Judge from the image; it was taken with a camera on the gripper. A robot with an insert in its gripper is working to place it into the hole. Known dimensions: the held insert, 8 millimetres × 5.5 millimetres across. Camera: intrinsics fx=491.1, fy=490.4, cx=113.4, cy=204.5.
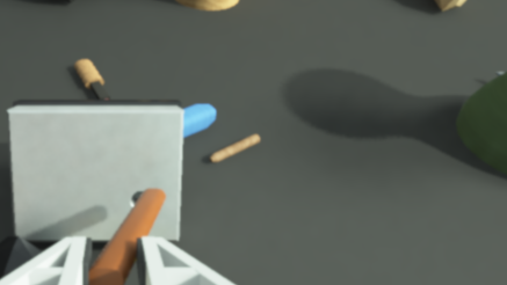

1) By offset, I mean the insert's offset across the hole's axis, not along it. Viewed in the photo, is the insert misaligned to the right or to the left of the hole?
Right
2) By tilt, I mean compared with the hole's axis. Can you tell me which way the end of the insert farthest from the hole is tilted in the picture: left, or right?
Left
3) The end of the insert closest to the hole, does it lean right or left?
It leans right.
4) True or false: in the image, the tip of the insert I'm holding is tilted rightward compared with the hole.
True
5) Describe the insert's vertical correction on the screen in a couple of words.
Move it down
